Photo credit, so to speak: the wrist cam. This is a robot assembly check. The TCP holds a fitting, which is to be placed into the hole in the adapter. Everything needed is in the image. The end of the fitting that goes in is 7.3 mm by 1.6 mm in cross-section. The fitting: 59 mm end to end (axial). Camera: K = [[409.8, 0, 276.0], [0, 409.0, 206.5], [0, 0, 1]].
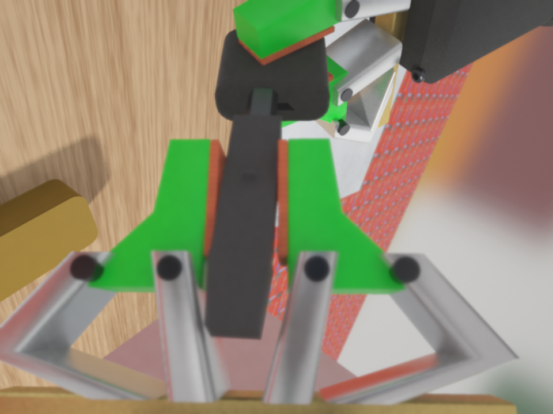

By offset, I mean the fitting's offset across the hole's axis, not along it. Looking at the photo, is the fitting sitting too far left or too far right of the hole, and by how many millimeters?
Too far left, 3.9 mm

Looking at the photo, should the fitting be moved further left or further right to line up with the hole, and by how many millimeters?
Further right, 3.9 mm

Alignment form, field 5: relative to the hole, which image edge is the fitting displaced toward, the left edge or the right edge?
Left edge

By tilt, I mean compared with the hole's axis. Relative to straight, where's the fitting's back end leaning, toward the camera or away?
It's leaning away from the camera.

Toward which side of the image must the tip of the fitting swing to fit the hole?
Left

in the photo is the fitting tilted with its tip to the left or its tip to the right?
right

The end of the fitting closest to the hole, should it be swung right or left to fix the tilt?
It should be swung left.

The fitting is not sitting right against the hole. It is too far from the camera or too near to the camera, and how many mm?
Too near to the camera, by 6.4 mm.

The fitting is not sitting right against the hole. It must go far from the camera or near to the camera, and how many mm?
Far from the camera, by 6.4 mm.

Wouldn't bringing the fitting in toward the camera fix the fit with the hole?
No
